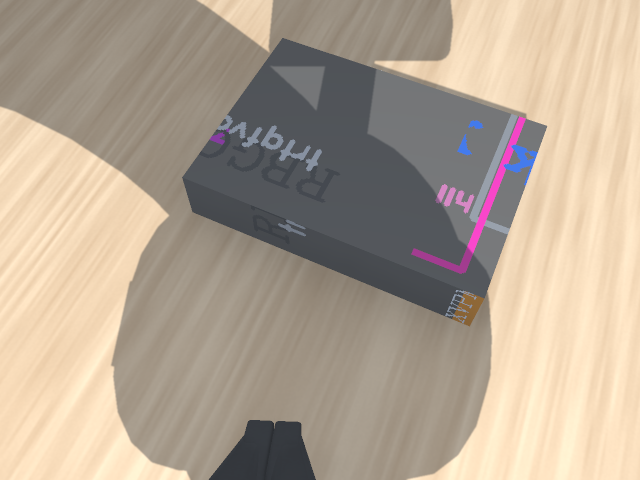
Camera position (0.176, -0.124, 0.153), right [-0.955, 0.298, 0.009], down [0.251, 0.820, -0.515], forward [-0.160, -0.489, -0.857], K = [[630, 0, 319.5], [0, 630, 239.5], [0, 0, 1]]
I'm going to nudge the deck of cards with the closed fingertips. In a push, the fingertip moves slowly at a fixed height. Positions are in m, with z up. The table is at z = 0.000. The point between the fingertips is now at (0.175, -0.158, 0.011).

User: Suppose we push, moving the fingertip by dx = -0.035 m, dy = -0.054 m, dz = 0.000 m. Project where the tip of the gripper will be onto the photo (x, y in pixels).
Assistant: (349, 210)

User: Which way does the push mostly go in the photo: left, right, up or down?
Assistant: up

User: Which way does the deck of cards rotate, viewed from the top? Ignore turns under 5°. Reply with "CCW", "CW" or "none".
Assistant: none

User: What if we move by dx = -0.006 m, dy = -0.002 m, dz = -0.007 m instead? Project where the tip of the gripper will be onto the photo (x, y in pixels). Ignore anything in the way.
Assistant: (300, 437)
